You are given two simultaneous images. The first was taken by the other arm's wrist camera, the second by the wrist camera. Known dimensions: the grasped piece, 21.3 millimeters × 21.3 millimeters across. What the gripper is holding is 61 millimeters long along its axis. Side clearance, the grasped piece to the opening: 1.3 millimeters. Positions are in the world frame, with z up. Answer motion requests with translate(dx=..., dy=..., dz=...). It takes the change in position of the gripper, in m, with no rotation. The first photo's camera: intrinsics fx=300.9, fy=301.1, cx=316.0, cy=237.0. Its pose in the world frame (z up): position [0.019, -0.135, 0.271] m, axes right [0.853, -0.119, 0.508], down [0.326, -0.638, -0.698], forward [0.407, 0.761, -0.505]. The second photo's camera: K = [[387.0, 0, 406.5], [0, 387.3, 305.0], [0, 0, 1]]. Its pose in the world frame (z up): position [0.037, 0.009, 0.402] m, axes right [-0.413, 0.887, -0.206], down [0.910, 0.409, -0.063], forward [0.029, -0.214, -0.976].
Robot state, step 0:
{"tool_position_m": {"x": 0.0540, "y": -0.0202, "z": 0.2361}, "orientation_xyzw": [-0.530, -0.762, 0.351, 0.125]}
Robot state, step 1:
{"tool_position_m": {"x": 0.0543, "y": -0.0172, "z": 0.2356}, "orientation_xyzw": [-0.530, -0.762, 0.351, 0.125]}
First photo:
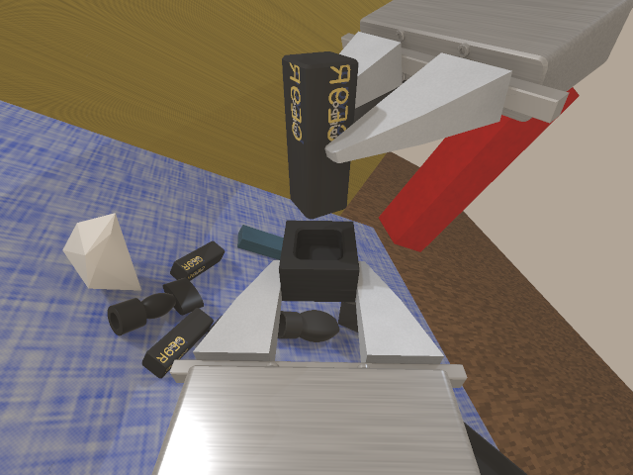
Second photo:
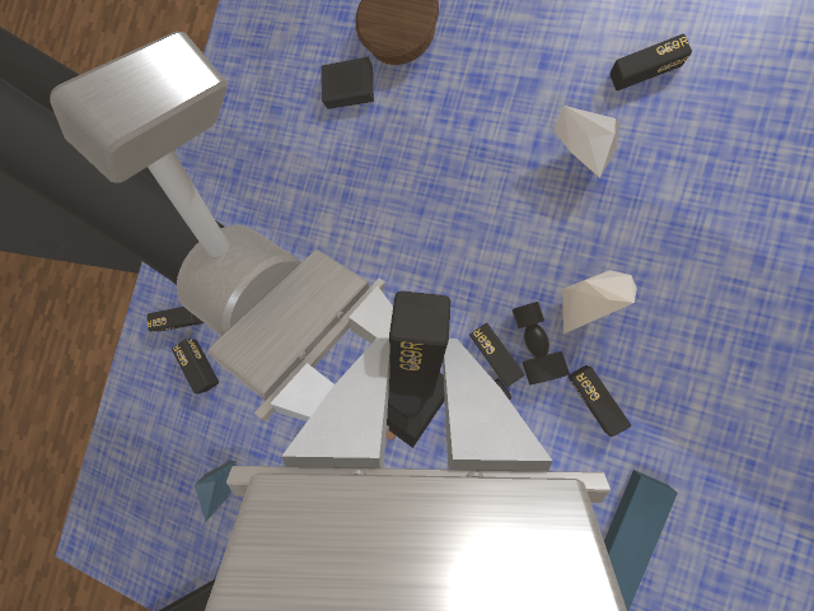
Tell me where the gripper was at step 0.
{"x": 0.0540, "y": -0.0202, "z": 0.2361}

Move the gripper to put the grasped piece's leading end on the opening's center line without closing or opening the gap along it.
translate(dx=0.0004, dy=-0.0030, dz=0.0003)

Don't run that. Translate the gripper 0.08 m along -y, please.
translate(dx=0.0000, dy=-0.0800, dz=0.0000)

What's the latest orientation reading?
[-0.530, -0.762, 0.351, 0.125]
